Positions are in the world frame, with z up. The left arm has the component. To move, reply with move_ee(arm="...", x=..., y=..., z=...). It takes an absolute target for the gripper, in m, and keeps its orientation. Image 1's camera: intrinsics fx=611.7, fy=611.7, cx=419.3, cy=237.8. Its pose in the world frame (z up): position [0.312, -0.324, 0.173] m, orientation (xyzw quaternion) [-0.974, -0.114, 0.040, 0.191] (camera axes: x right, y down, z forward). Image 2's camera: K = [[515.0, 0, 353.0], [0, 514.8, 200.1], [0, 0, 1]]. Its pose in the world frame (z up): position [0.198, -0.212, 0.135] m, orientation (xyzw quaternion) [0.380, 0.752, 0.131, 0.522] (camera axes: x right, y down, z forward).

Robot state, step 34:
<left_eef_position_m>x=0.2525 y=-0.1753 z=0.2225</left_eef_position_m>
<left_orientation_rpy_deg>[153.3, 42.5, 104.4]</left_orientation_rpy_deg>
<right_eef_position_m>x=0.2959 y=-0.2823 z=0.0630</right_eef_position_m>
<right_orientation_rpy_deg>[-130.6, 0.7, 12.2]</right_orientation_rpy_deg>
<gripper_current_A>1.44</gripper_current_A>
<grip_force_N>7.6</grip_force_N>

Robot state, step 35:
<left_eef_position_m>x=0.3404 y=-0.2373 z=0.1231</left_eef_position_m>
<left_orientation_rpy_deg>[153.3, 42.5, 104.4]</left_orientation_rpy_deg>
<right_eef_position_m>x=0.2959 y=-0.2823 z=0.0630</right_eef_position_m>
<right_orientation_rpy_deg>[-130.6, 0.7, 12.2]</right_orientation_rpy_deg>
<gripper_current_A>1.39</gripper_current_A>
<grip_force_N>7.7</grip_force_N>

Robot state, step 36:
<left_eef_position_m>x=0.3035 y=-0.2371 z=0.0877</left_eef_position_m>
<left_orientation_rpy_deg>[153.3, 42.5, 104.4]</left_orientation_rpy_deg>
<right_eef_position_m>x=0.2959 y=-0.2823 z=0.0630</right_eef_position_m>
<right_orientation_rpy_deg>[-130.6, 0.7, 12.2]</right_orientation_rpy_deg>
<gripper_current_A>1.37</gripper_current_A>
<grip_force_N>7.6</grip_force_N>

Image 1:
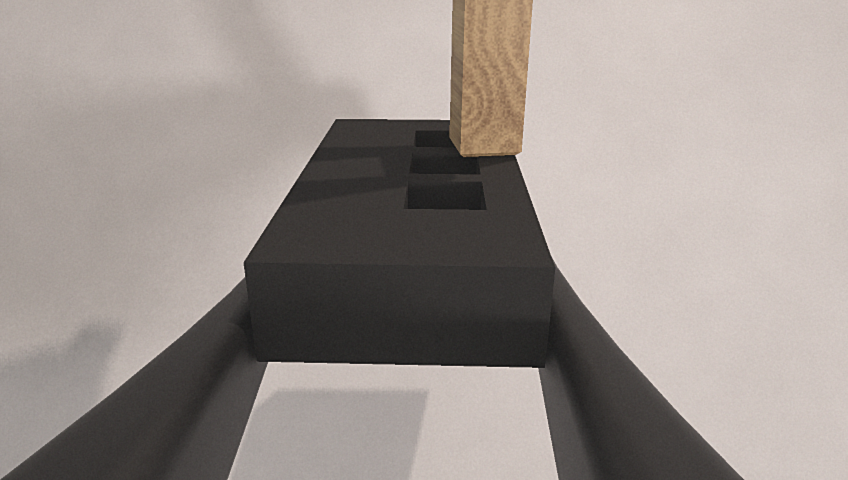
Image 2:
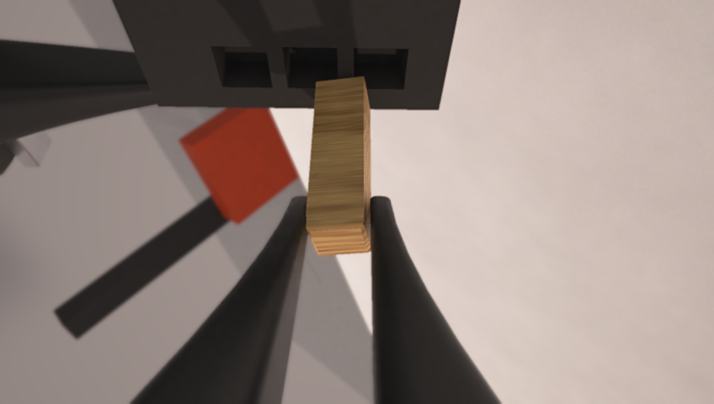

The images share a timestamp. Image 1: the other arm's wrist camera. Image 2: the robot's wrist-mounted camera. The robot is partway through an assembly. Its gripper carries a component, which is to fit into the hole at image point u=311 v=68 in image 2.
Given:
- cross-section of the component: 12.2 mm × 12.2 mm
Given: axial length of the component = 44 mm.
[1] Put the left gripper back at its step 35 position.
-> move_ee(arm="left", x=0.3404, y=-0.2373, z=0.1231)
